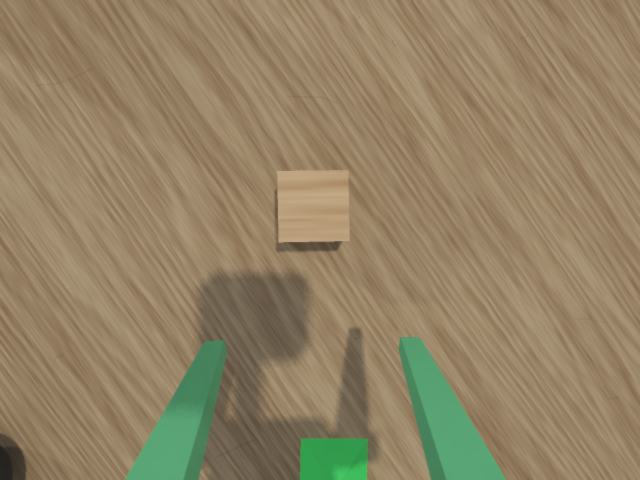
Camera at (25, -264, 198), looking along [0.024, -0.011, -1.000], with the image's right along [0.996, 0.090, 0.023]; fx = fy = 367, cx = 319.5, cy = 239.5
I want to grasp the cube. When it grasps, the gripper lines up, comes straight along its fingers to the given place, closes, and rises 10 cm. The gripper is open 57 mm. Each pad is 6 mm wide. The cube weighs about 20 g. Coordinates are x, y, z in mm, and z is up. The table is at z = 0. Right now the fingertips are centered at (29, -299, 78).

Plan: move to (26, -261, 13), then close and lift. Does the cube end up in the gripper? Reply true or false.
true

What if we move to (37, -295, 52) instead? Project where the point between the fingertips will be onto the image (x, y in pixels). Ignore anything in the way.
(333, 316)

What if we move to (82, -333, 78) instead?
(463, 459)

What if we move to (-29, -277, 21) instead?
(196, 252)

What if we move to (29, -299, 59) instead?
(312, 330)

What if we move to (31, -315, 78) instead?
(316, 390)

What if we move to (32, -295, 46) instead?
(320, 310)

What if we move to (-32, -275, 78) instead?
(133, 253)

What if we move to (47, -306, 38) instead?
(351, 335)
